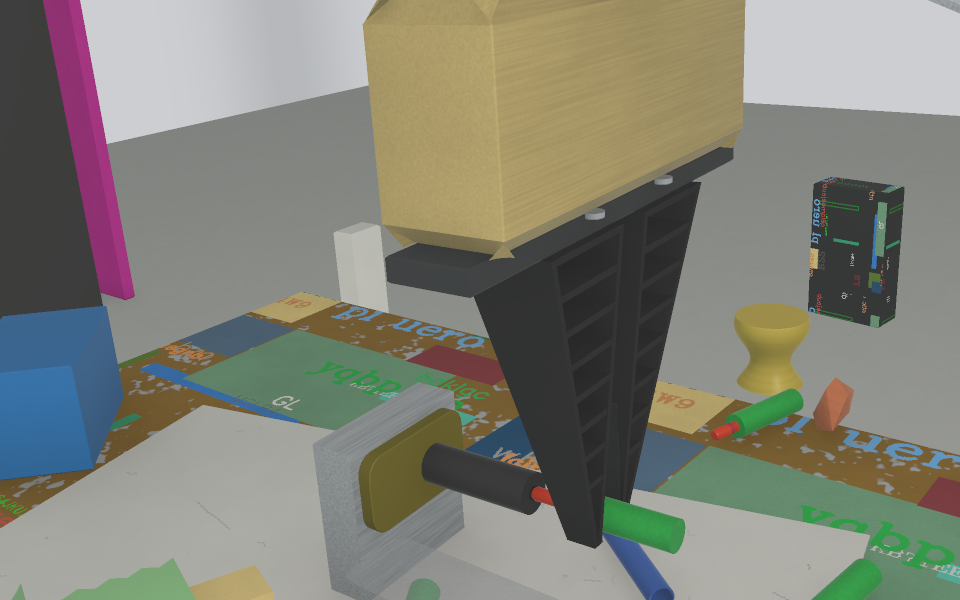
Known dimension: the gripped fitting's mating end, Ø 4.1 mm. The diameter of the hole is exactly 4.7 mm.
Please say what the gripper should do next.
It's lined up and straight, so slide it straight in.
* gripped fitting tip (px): (534, 492)
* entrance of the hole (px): (533, 493)
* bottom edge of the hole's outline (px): (531, 501)
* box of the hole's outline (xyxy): [528, 485, 538, 501]
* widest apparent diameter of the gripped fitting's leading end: 12 px
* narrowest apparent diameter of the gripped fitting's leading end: 6 px
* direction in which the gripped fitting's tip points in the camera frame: [-0.81, -0.15, 0.57]
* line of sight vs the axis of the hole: 60 degrees
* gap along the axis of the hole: 0.4 mm
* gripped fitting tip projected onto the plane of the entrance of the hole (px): (533, 492)
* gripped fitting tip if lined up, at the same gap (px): (534, 493)
